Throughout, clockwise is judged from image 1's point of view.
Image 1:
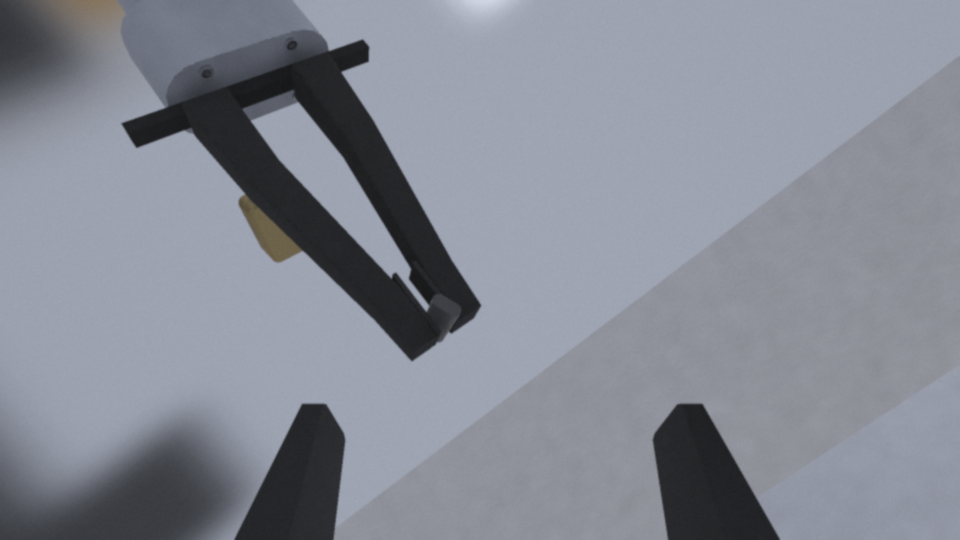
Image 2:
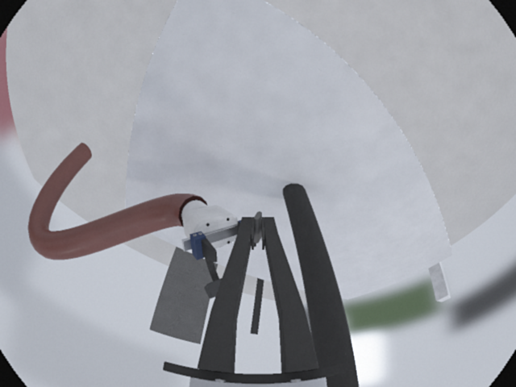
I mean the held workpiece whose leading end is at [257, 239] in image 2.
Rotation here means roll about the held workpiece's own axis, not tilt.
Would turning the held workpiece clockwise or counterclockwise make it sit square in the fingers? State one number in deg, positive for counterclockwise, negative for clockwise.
-22.5
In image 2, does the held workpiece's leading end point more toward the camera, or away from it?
away
